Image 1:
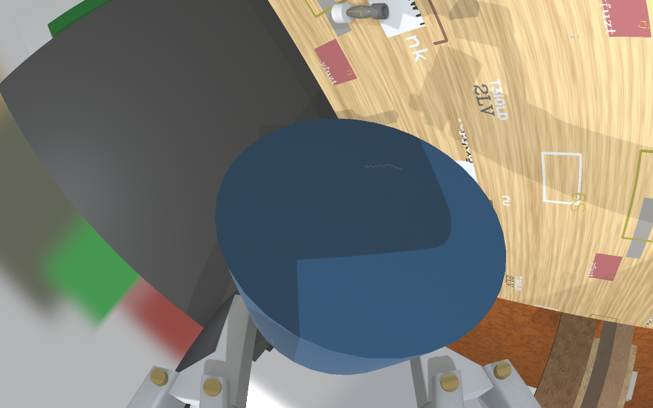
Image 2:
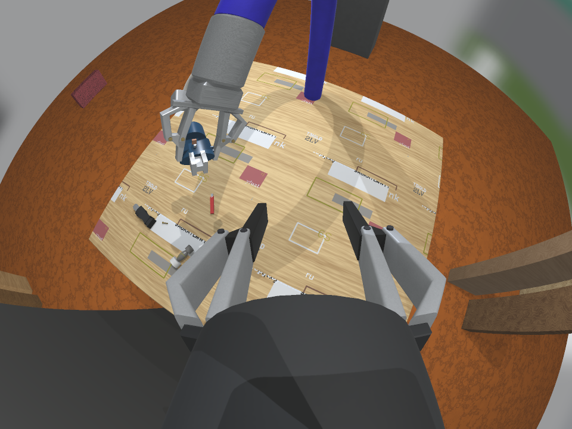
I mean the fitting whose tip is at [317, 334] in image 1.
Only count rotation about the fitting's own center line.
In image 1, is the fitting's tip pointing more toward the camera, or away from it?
Away
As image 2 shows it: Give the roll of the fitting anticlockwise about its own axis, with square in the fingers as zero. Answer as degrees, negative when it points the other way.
19
